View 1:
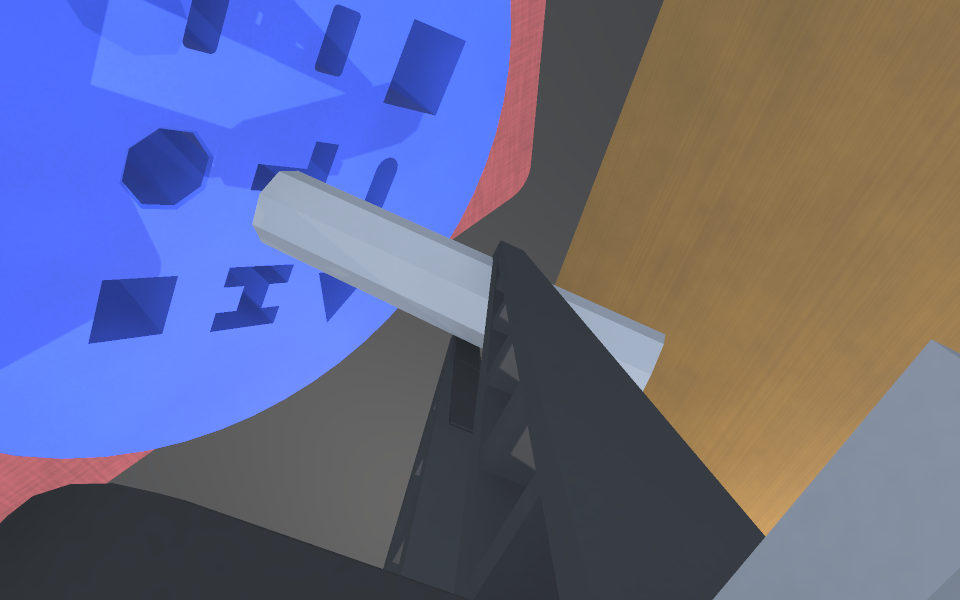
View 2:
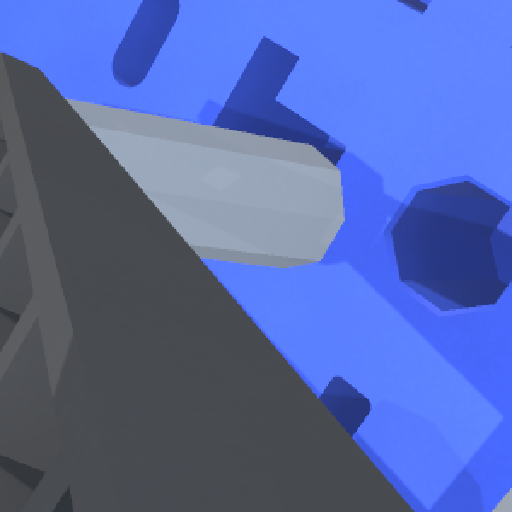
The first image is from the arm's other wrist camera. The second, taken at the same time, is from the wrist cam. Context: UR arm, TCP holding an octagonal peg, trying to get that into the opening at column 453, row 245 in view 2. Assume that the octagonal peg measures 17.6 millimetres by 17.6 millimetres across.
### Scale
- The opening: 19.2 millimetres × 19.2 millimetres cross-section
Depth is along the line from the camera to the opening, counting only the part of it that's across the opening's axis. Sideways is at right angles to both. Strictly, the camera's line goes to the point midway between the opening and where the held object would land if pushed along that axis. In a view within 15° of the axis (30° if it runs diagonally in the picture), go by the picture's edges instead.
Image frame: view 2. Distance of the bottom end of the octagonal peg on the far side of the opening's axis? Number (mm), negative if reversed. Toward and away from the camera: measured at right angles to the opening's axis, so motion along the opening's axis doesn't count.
14

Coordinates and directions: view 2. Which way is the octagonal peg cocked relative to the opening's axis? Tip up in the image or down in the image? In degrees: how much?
3.8 deg down

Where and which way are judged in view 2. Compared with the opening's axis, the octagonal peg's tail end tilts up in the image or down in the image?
up

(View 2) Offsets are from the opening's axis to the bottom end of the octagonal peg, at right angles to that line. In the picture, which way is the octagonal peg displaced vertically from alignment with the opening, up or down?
Up

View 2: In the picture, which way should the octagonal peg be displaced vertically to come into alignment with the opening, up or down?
Down

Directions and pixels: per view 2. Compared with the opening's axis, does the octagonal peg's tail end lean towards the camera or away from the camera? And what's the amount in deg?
17.8 deg away
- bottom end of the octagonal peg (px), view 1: (279, 206)
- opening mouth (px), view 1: (168, 170)
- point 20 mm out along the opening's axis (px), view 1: (214, 211)
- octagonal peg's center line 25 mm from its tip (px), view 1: (369, 248)
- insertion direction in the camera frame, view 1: [-0.71, -0.55, 0.43]
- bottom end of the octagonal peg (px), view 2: (297, 207)
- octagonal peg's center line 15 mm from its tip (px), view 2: (219, 194)
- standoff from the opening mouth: 23 mm
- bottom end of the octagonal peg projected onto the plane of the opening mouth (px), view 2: (366, 212)
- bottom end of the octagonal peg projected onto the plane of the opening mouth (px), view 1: (227, 162)

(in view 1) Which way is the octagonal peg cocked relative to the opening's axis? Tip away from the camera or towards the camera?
towards

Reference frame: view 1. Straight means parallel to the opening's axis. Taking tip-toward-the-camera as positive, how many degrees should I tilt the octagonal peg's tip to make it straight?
-11.4 degrees
